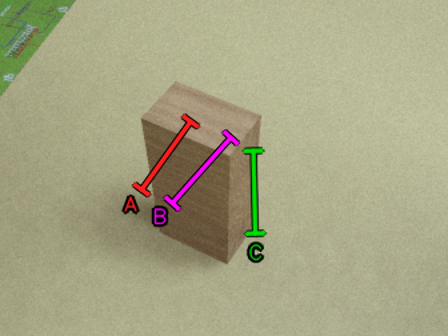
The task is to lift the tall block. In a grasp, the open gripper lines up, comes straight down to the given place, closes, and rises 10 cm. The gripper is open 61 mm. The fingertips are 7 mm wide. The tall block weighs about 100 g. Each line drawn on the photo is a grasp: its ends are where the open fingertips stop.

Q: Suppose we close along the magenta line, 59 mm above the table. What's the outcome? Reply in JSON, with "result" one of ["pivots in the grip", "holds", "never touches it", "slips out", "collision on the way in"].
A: {"result": "holds"}
